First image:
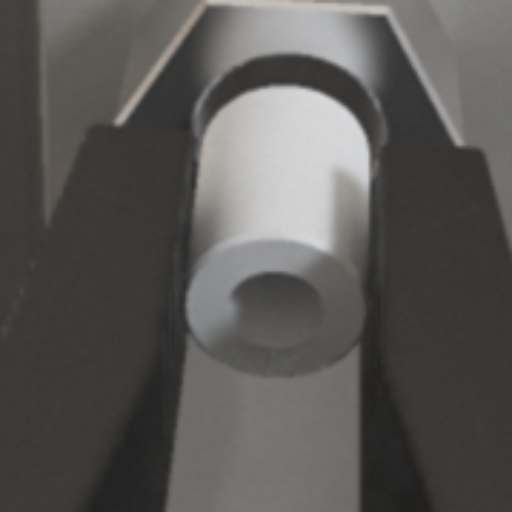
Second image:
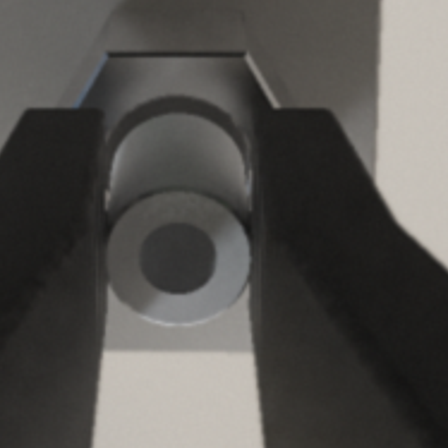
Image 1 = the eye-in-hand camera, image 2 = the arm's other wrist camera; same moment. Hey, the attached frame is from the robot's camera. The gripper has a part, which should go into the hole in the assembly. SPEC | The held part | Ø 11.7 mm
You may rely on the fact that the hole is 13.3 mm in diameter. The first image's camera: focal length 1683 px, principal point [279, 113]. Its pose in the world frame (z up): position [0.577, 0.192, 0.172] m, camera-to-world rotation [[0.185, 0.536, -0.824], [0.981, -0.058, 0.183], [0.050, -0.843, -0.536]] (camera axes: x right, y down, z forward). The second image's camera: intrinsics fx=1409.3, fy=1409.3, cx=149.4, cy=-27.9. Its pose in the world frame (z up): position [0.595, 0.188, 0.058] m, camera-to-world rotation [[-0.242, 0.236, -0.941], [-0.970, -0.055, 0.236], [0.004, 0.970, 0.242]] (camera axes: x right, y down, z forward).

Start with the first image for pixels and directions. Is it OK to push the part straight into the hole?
Yes. It's lined up and straight, so guide it straight in.
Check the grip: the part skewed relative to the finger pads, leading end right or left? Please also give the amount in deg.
0 degrees
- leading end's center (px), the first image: [285, 157]
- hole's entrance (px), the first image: [288, 137]
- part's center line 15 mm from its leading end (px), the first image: [276, 292]
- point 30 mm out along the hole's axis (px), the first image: [271, 429]
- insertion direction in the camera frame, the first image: [0.04, -0.54, 0.84]
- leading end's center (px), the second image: [178, 176]
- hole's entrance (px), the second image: [176, 168]
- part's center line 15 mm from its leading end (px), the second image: [178, 249]
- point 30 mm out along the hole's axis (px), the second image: [175, 331]
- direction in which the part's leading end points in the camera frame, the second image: [0.02, -0.24, 0.97]
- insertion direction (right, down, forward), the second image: [0.02, -0.24, 0.97]
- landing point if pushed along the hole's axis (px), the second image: [178, 166]
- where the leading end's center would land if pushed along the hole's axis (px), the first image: [286, 139]
